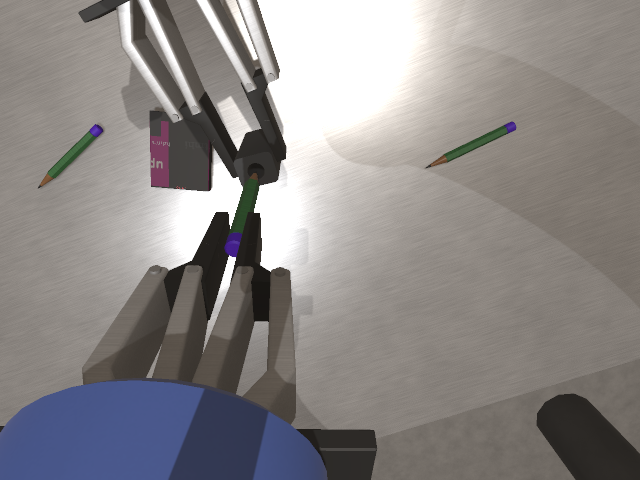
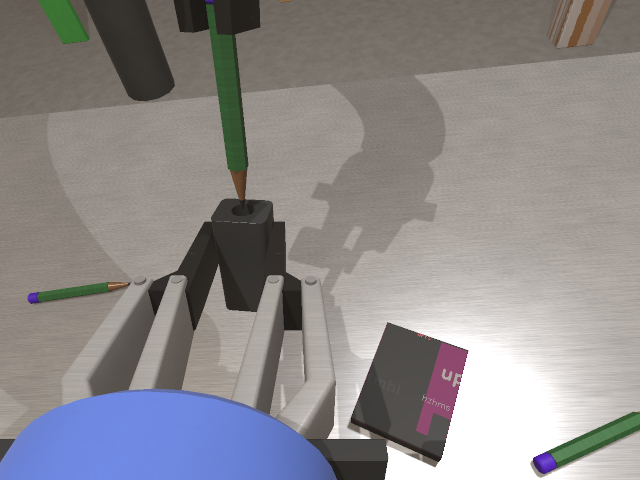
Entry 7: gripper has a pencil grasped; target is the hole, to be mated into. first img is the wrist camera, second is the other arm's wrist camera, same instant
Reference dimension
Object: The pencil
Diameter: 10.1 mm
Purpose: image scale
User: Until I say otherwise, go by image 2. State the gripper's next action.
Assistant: It's lined up and straight, so slide it straight in.
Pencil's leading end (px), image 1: (255, 171)
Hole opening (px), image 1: (256, 171)
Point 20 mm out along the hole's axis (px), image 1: (252, 183)
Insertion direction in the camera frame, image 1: [0.00, -0.55, 0.84]
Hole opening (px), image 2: (243, 209)
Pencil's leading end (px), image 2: (243, 208)
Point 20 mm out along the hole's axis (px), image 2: (239, 173)
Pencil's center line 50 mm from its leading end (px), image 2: (231, 108)
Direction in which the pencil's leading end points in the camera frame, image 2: [0.01, 0.82, 0.58]
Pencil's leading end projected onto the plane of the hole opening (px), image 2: (243, 209)
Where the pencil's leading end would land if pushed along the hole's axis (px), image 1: (256, 171)
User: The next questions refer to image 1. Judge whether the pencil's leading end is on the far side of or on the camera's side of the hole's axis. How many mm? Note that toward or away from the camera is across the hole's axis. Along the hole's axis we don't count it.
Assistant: 0.0 mm
